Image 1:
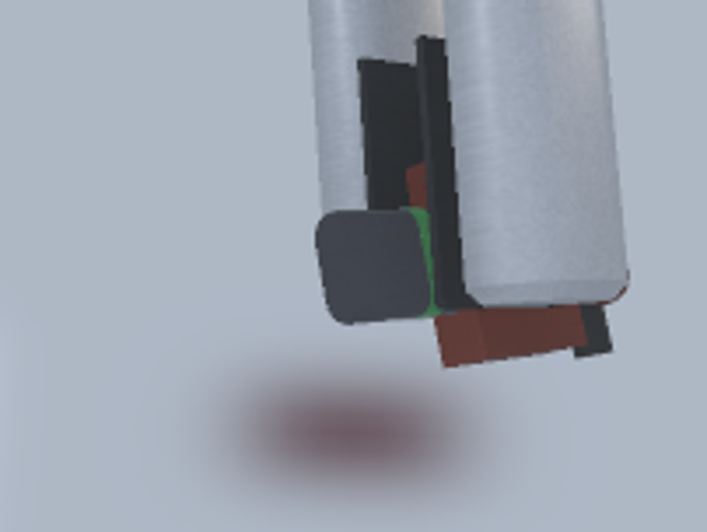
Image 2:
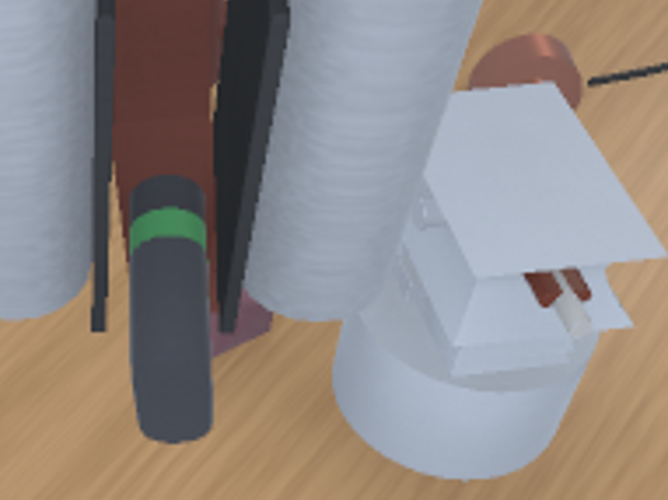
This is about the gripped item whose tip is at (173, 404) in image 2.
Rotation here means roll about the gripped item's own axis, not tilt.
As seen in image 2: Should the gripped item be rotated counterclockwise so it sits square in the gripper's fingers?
no
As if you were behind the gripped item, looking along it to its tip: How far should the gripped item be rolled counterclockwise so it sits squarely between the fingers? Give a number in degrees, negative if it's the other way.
6.8
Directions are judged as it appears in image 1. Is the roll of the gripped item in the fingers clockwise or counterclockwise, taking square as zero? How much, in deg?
counterclockwise, 6.8°
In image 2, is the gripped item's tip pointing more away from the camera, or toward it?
toward
